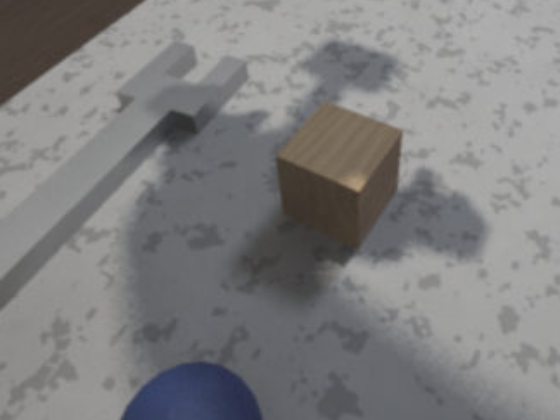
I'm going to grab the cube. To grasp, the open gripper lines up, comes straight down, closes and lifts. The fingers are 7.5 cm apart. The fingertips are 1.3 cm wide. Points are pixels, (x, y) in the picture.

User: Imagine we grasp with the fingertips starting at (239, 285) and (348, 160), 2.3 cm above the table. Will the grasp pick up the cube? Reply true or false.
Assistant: false
